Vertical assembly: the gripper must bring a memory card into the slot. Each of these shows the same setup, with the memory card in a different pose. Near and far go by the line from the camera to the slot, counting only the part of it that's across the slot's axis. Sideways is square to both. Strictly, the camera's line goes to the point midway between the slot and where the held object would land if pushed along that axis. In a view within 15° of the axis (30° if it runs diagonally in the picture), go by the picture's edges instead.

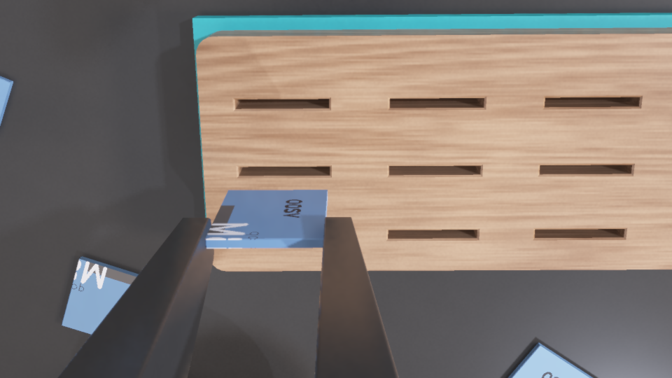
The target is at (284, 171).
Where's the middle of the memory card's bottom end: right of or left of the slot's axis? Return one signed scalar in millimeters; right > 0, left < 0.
0.0

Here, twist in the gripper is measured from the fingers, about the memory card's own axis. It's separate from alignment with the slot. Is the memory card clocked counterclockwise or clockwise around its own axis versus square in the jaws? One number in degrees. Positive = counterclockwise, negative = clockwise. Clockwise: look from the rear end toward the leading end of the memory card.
0

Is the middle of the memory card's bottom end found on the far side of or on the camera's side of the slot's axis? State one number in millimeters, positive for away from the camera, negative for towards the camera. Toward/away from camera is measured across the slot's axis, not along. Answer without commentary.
0.0

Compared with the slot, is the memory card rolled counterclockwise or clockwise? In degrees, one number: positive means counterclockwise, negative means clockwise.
0
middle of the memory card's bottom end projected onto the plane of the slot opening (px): (284, 171)
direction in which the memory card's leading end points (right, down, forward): [0.01, -0.30, 0.95]

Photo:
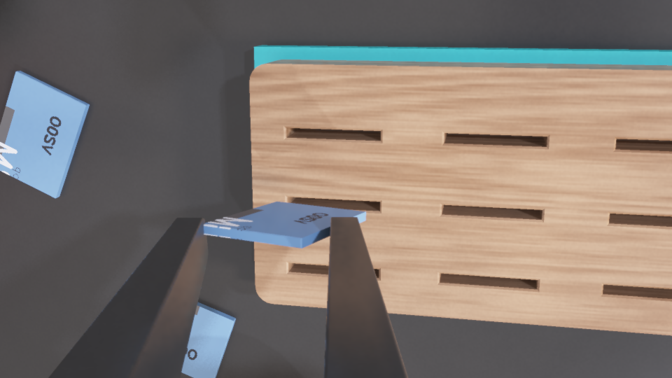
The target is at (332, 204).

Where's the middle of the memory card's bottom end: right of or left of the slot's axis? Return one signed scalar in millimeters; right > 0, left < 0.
-0.3

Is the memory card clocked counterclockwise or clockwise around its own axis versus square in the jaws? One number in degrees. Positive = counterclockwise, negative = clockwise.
-2

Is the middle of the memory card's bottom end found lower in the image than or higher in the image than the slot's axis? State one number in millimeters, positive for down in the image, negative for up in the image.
-1.9

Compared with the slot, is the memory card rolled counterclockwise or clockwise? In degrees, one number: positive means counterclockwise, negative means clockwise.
0
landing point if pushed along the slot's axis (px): (331, 197)
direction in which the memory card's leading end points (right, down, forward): [0.43, -0.13, 0.89]

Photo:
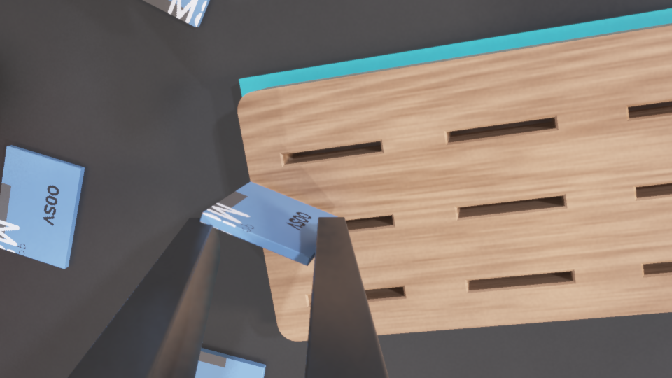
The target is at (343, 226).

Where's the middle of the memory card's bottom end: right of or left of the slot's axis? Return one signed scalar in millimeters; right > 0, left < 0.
-11.6

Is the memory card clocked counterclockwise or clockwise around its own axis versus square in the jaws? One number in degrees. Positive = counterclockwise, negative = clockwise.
-20

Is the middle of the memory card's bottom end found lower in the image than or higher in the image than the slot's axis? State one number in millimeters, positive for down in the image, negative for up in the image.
-5.7

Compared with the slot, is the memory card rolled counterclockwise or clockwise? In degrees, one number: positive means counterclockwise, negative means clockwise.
-29
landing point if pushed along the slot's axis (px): (297, 201)
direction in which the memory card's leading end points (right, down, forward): [0.19, -0.20, 0.96]

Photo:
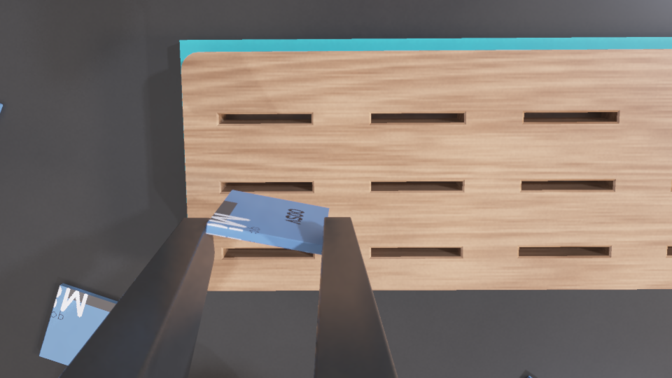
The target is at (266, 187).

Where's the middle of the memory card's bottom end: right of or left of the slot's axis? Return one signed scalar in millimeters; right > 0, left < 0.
5.2

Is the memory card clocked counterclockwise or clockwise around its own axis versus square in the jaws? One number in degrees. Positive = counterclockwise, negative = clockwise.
-11

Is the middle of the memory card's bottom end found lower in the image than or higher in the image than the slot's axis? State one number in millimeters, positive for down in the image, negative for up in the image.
0.6

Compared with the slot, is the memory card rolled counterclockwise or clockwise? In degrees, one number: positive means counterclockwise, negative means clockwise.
-11
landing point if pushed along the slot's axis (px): (285, 189)
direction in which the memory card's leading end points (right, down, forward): [0.02, -0.21, 0.98]

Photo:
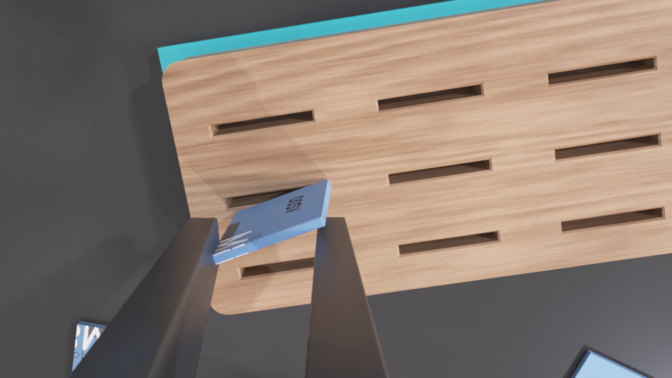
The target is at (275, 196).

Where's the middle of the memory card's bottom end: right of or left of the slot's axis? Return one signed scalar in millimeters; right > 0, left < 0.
2.1

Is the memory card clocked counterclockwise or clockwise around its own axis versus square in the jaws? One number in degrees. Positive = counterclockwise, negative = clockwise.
20

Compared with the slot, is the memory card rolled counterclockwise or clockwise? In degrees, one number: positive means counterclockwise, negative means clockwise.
12
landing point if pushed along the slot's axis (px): (283, 198)
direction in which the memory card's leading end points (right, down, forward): [0.03, -0.25, 0.97]

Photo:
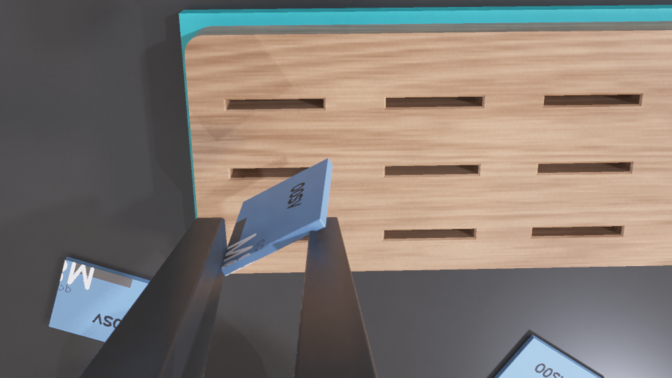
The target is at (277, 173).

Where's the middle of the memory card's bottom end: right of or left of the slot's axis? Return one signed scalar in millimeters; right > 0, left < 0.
2.8

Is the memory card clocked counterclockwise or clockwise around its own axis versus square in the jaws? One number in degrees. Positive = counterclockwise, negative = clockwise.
29

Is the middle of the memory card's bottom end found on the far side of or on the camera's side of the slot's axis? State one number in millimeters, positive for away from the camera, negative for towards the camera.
-2.7

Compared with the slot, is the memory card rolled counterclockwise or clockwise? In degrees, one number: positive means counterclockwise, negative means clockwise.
29
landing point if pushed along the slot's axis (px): (289, 164)
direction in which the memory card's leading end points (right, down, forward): [0.04, -0.41, 0.91]
